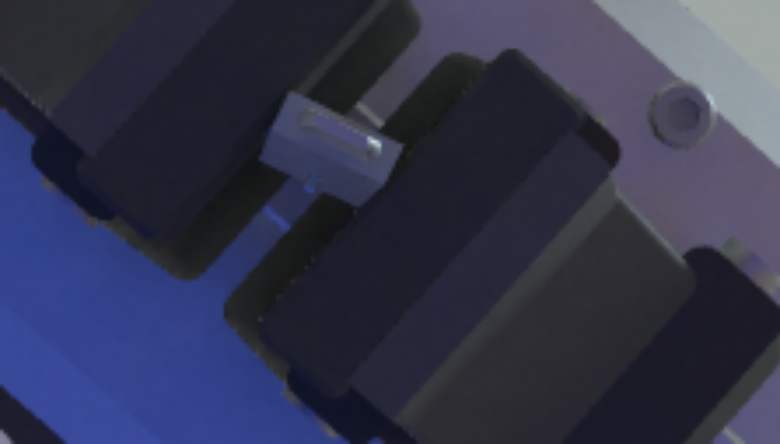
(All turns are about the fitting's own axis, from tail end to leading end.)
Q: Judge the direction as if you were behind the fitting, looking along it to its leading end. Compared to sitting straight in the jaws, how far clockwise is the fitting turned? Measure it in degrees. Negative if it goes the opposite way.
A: 16
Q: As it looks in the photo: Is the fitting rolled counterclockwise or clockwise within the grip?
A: Counterclockwise
